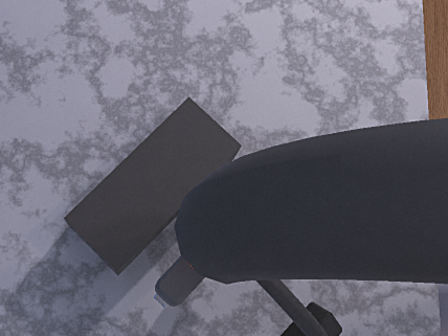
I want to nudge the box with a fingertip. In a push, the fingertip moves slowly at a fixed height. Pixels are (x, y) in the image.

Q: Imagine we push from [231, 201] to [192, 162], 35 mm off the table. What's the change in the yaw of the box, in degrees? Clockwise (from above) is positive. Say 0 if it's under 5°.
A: -15
